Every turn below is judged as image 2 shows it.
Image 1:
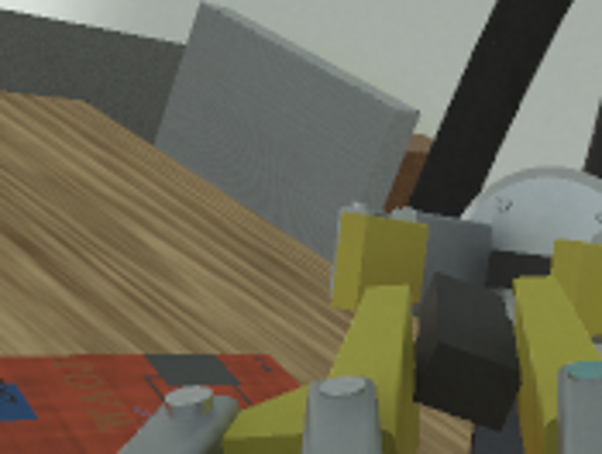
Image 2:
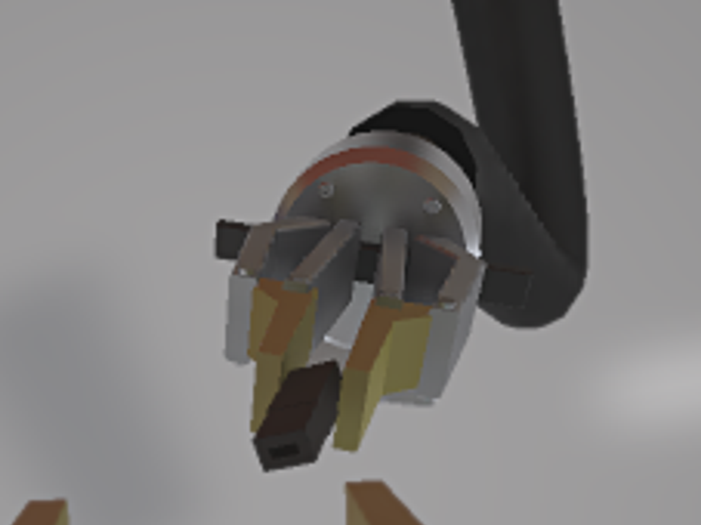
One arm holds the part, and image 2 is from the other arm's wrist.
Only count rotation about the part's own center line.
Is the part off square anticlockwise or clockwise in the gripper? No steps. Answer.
anticlockwise
